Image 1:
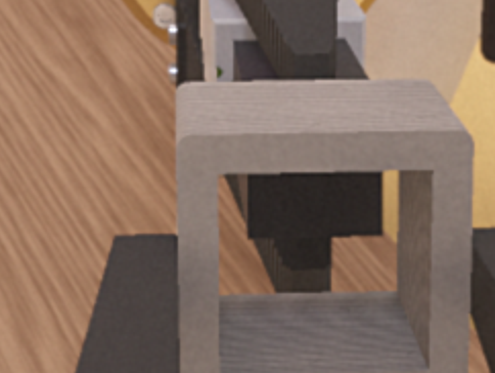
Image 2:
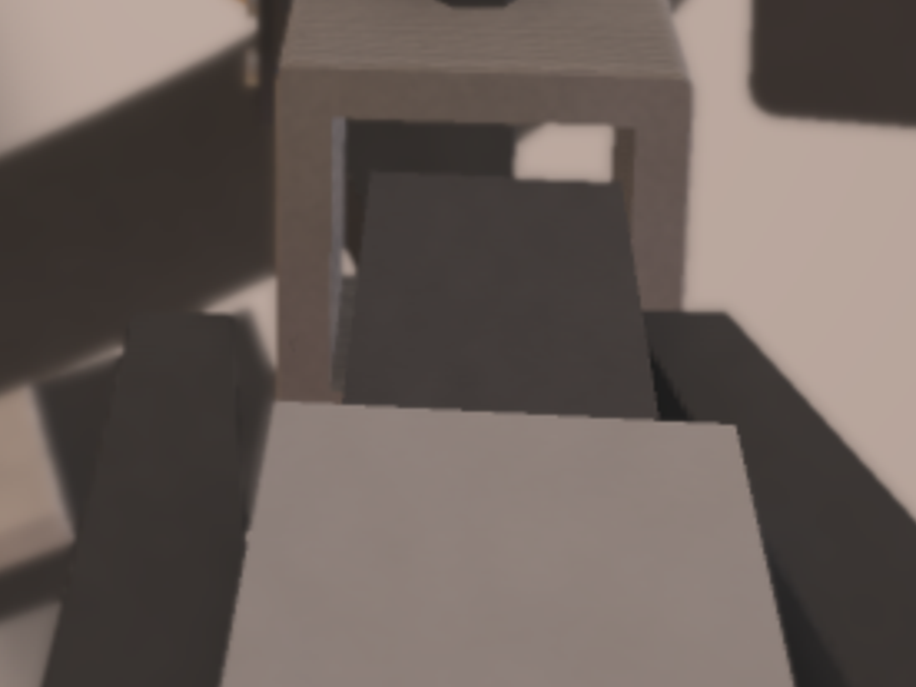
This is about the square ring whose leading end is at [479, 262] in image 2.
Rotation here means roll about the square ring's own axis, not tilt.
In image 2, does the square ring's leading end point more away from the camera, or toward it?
Toward
